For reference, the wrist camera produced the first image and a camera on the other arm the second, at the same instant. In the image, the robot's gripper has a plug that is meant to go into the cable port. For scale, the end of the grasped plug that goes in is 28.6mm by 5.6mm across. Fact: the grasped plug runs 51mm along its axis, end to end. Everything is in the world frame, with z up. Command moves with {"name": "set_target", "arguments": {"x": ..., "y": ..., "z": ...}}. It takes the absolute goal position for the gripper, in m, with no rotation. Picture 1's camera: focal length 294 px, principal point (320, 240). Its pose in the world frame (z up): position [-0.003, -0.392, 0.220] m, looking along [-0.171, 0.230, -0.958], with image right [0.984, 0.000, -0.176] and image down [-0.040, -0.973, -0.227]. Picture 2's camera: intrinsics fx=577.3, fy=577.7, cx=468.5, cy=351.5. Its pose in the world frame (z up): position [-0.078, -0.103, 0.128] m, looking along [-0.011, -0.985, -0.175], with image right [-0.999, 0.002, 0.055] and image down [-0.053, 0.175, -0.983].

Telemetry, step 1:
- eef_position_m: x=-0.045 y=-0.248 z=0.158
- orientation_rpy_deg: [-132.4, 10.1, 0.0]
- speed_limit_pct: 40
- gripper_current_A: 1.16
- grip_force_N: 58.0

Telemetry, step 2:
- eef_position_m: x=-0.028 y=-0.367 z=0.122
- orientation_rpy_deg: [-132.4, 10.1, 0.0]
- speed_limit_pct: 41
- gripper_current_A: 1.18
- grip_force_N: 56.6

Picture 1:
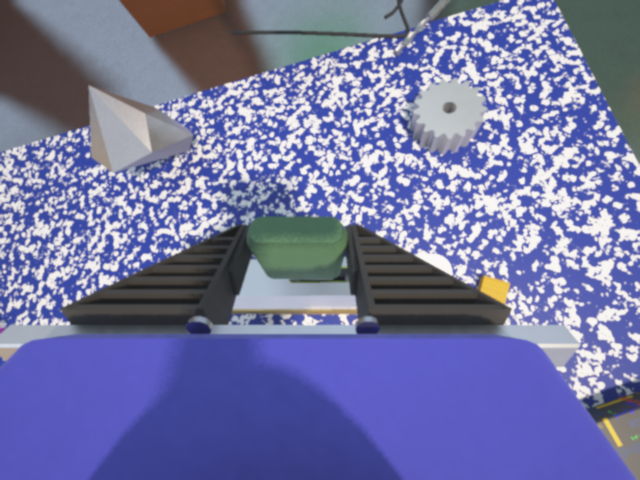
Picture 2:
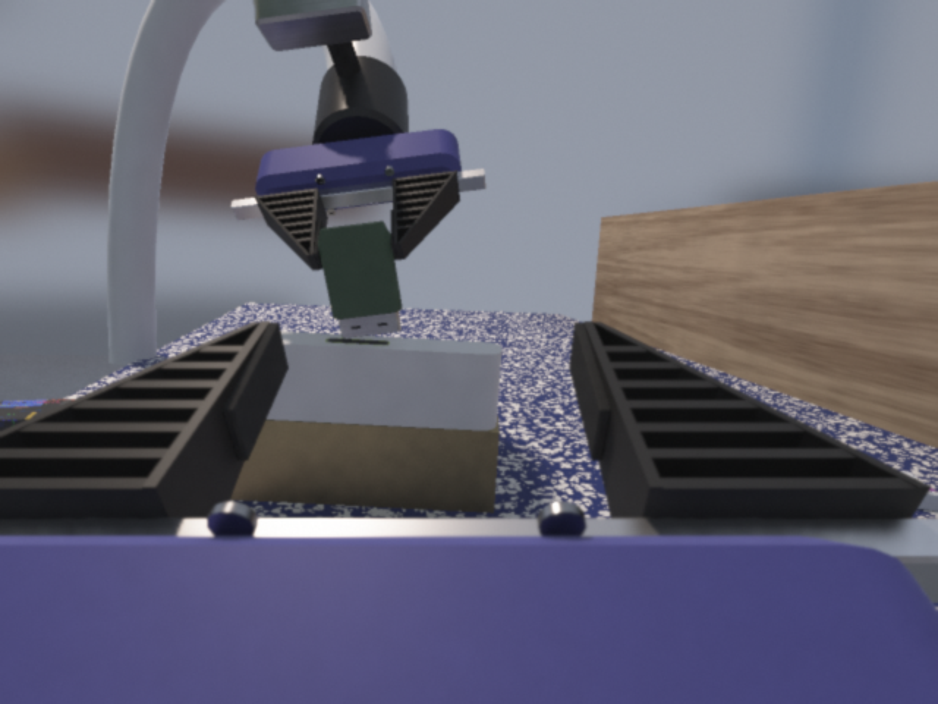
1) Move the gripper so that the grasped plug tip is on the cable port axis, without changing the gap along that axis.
{"name": "set_target", "arguments": {"x": -0.021, "y": -0.366, "z": 0.122}}
